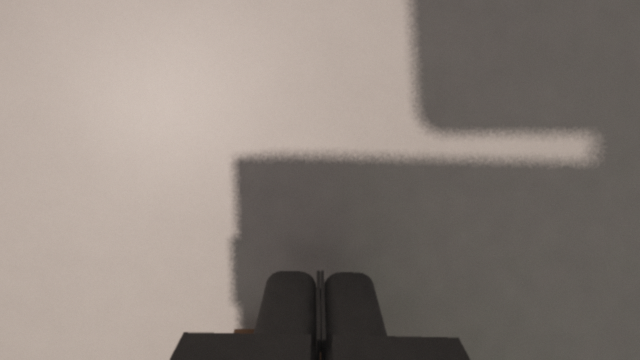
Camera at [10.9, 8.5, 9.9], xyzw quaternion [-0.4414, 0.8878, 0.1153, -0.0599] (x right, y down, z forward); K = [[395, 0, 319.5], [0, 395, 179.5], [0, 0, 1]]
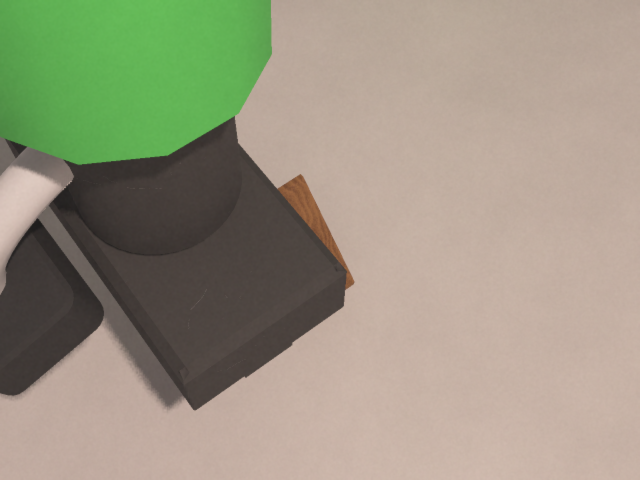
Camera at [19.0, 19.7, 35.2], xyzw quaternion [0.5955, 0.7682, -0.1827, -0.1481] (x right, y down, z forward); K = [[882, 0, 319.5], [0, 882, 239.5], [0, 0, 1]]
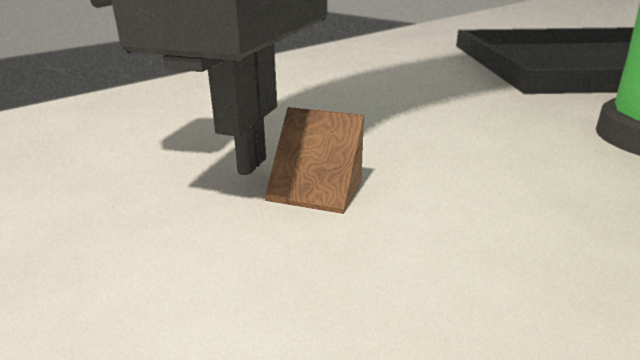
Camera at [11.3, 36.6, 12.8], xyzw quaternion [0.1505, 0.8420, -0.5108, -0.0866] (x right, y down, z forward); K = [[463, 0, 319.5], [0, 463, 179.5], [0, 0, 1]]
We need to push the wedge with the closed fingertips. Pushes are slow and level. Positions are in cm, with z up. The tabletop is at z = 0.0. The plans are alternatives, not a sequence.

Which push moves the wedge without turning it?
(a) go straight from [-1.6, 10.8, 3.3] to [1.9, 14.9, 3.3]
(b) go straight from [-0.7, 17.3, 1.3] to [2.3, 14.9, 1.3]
(b)

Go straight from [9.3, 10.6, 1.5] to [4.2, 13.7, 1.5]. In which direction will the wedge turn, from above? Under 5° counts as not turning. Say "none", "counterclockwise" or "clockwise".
none

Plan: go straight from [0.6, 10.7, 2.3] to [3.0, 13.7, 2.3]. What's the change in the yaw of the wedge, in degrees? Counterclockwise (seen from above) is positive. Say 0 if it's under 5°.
0

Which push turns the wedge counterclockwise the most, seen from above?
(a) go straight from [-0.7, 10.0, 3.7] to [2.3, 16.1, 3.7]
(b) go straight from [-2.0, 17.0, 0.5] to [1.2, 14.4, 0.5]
(b)
